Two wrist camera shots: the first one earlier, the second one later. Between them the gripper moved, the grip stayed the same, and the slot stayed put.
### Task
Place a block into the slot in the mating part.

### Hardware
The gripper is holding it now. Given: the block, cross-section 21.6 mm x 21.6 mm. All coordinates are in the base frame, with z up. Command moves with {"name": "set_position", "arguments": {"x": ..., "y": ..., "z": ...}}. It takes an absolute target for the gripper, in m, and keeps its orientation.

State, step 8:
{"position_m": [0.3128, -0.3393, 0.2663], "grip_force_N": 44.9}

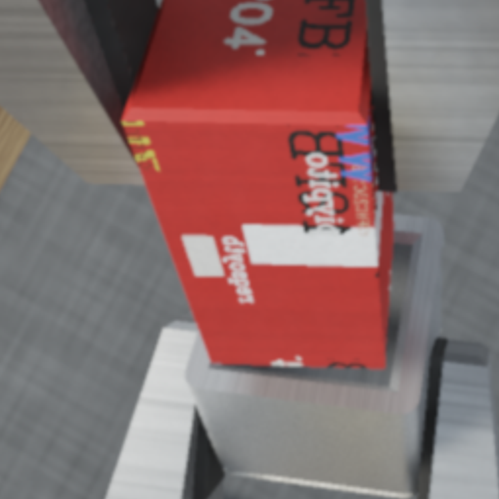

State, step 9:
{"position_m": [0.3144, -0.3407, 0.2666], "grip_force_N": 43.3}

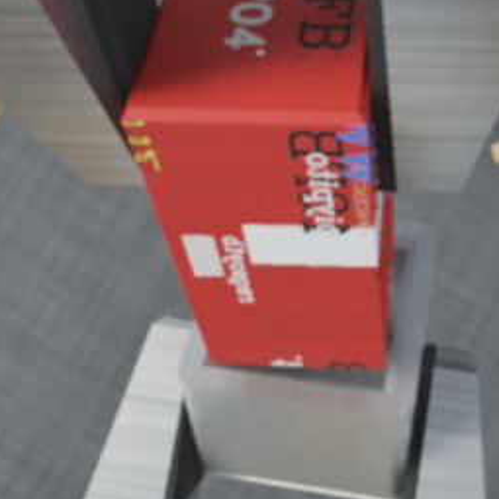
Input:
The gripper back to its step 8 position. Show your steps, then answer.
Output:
Now at [0.3144, -0.3407, 0.2666]
Move by [-0.0016, 0.0014, -0.0003]
x: 0.3144 - 0.0016 = 0.3128
y: -0.3407 + 0.0014 = -0.3393
z: 0.2666 - 0.0003 = 0.2663
Answer: {"name": "set_position", "arguments": {"x": 0.3128, "y": -0.3393, "z": 0.2663}}
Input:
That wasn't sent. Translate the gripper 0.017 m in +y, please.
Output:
{"name": "set_position", "arguments": {"x": 0.3144, "y": -0.3237, "z": 0.2666}}
